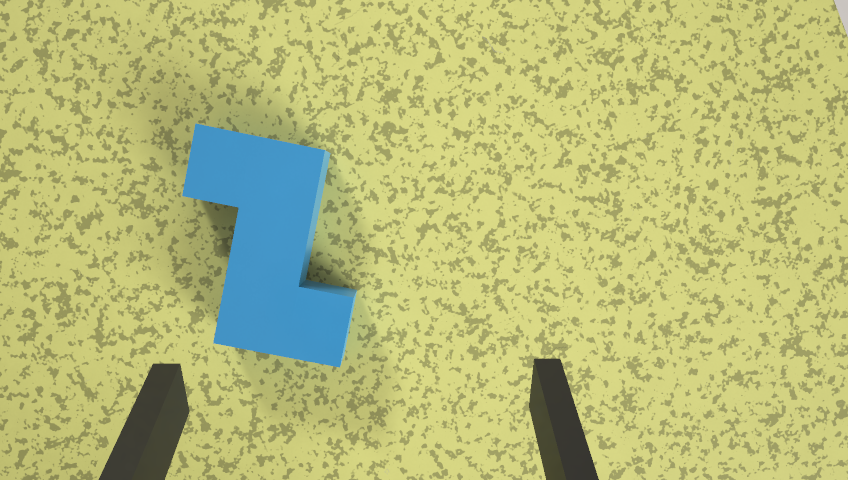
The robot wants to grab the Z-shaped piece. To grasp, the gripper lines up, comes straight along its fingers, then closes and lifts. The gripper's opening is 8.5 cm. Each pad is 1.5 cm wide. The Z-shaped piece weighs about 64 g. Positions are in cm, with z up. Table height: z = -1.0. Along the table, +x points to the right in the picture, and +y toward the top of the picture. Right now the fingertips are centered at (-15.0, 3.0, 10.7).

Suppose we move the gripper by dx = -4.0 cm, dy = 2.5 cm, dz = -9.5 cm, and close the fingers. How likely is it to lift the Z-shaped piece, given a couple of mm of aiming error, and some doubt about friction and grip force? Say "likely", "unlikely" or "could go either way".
could go either way

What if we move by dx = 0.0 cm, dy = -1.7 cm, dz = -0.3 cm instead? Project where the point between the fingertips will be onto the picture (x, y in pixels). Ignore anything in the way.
(360, 448)

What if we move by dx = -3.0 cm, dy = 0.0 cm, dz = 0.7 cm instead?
(231, 394)
